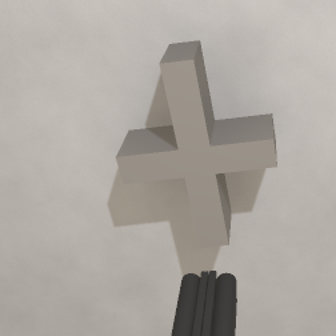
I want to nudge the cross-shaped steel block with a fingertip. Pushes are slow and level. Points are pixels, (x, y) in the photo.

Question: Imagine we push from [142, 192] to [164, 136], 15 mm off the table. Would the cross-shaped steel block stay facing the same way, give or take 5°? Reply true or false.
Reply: false
